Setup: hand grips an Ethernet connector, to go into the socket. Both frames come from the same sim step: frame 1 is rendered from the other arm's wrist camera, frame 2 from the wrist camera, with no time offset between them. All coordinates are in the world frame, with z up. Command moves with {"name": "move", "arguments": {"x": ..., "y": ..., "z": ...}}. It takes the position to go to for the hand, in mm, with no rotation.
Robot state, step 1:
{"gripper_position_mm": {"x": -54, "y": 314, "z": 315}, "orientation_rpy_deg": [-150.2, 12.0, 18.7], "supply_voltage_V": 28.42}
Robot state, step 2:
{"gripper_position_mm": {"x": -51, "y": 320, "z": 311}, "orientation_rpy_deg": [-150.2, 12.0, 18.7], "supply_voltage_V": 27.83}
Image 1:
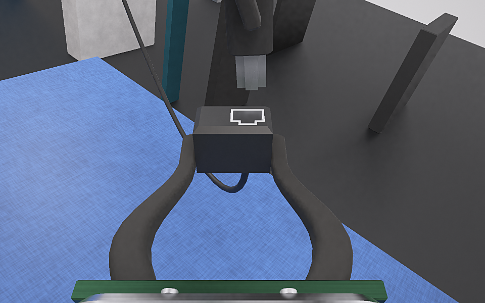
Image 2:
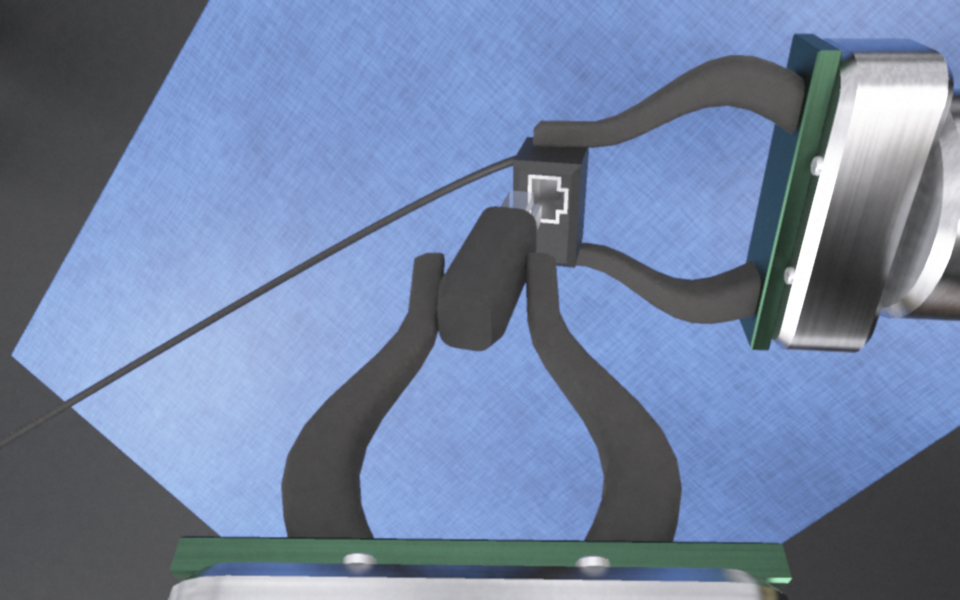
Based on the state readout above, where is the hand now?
{"x": -51, "y": 320, "z": 311}
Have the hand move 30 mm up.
{"name": "move", "arguments": {"x": -51, "y": 320, "z": 341}}
